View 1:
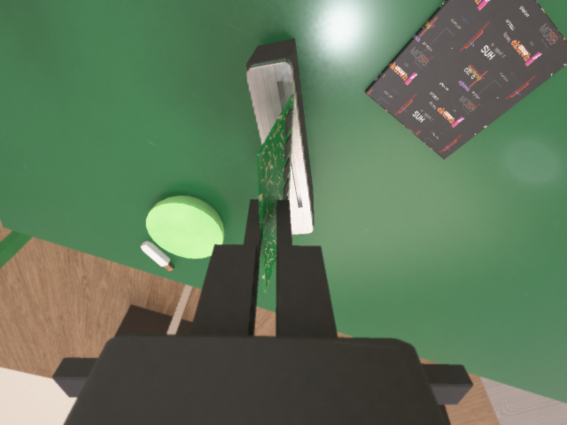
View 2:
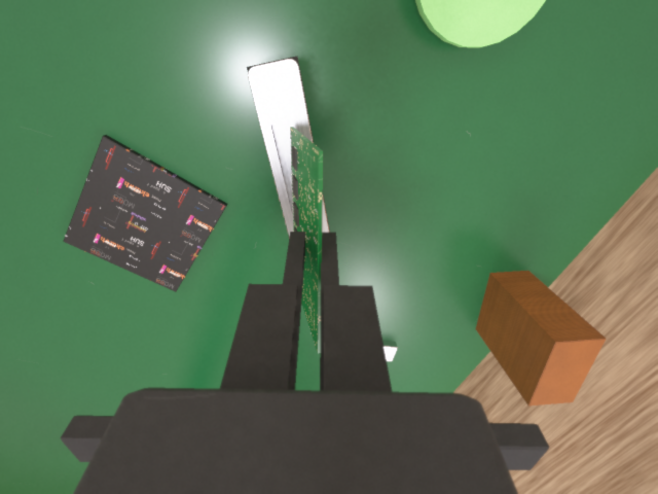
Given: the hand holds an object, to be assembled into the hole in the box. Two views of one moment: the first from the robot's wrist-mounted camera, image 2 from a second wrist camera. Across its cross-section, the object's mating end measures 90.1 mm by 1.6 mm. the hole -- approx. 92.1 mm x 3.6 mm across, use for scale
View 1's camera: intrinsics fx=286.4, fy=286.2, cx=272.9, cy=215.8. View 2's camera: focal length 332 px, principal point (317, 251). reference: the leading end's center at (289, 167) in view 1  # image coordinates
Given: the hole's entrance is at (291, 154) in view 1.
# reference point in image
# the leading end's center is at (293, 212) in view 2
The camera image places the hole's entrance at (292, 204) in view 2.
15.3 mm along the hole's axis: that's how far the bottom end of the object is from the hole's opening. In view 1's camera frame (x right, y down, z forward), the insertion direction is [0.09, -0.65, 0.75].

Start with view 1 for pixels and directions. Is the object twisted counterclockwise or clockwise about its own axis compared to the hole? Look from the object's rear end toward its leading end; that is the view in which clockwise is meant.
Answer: clockwise
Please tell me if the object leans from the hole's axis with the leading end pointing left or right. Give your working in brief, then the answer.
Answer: Leading end at (289, 167)
50 mm back along its center line: (269, 221)
If it were straight, that would be at (285, 221)
The difference has a component of 16.2 px left
At about 2.01 px/mm, that's 16.2 / 2.01 = 8.1 mm
Its rear end leans asin(8.1 / 50) = 9° that way, so its leading end points right
Answer: right
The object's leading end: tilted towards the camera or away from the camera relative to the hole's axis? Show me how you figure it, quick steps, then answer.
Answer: Leading end at (289, 167)
50 mm back along its center line: (269, 221)
If it were straight, that would be at (285, 221)
The difference has a component of 2.3 px away from the camera
At about 1.49 px/mm, that's 2.3 / 1.49 = 1.5 mm
Its rear end leans asin(1.5 / 50) = 2° that way, so its leading end points towards the camera
Answer: towards
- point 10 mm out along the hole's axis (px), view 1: (291, 161)
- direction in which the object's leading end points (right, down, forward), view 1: [0.25, -0.66, 0.71]
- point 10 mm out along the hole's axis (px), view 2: (292, 210)
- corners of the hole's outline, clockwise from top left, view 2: (270, 125), (277, 124), (310, 267), (305, 268)
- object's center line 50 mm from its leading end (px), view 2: (312, 253)
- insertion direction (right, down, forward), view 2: [-0.06, -0.49, 0.87]
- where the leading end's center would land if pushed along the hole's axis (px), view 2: (293, 202)
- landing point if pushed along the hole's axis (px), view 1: (290, 155)
